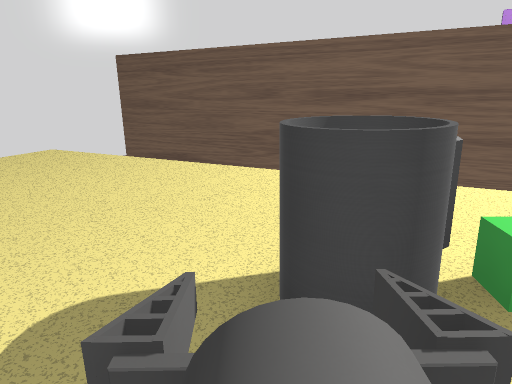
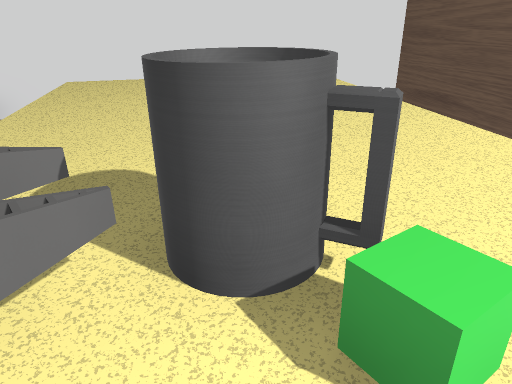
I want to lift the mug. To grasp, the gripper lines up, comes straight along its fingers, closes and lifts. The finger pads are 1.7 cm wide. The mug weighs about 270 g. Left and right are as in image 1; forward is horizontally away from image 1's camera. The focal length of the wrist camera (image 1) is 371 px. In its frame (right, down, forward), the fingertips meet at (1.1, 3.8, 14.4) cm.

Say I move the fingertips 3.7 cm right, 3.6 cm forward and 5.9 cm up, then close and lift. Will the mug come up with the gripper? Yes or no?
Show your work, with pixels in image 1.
Open fingertips: (284, 126) and (442, 123)
Their height above the table: 10.3 cm
Way in: a finger hits the mug at (447, 126).
Answer: No
